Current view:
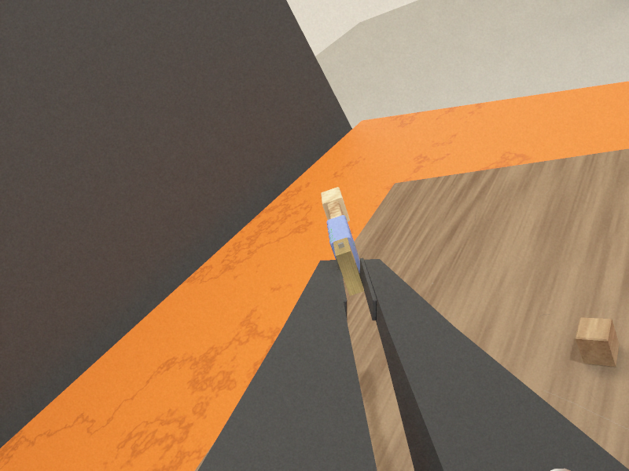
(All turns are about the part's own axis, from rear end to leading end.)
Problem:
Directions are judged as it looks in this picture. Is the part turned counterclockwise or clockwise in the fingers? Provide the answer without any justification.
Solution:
Counterclockwise
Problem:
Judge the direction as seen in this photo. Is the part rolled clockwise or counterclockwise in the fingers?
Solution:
Counterclockwise
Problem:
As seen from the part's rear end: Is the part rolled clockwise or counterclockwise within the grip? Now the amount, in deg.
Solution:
18 deg counterclockwise
